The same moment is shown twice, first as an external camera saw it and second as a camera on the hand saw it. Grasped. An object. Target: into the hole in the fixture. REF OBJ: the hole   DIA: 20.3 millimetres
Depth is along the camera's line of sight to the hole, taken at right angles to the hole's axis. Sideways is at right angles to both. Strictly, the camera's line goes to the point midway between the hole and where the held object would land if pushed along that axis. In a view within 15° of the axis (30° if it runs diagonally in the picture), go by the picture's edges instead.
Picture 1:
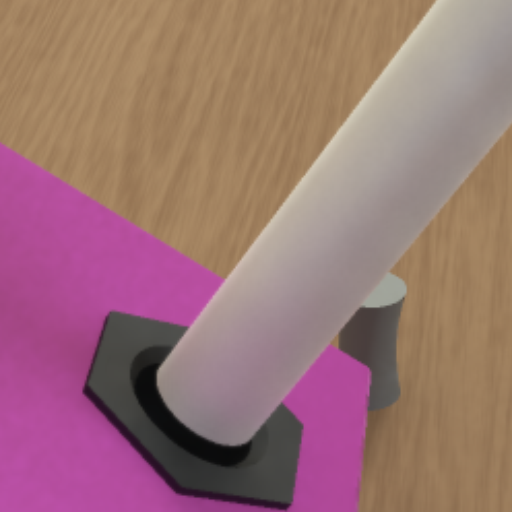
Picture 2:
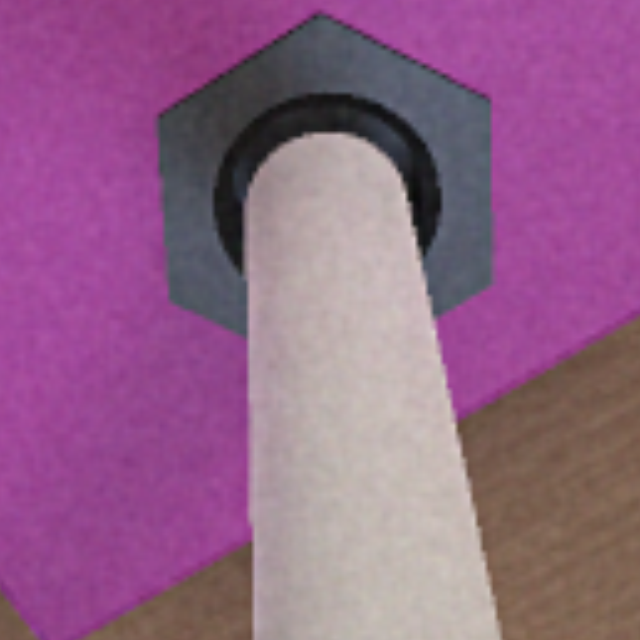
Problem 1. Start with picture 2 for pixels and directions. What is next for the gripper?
It's lined up and straight, so guide it straight in.
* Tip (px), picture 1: x=206, y=401
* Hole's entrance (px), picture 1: x=200, y=405
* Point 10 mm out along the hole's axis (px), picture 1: x=236, y=359
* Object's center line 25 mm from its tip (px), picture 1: x=301, y=281
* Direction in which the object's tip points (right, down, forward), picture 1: [-0.51, 0.62, 0.60]
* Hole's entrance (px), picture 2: x=327, y=203
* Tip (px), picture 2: x=326, y=211
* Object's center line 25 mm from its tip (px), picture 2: x=335, y=292
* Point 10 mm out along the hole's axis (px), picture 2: x=330, y=234
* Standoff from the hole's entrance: 1.3 mm
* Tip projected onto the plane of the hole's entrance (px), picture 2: x=326, y=207
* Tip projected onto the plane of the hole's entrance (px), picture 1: x=201, y=407
